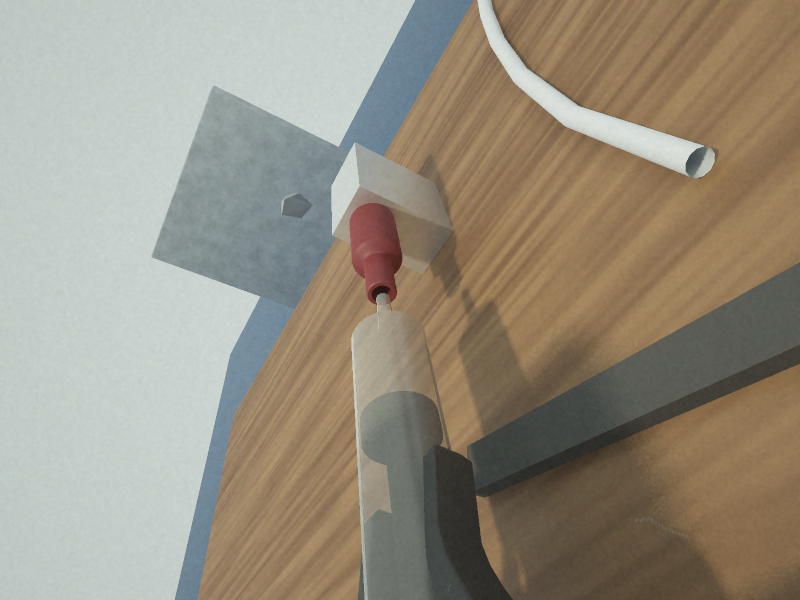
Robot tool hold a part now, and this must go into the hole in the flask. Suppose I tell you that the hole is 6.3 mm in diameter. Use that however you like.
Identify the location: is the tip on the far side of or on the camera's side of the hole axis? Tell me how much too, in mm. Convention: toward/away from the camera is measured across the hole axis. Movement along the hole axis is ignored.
camera's side, 4 mm

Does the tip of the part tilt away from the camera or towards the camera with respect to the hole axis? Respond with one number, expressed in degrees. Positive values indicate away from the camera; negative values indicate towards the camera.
0

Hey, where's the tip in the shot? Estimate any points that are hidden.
(383, 298)

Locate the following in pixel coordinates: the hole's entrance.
(381, 294)

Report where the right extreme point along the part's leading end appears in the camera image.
(389, 297)

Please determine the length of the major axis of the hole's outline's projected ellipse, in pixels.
21 px

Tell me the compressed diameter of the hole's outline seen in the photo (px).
17 px

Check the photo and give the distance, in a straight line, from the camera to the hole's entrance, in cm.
16.3 cm

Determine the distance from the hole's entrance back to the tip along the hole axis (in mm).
7 mm

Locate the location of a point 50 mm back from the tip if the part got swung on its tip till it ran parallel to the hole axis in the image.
(402, 437)

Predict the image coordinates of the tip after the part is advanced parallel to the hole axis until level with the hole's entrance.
(381, 283)
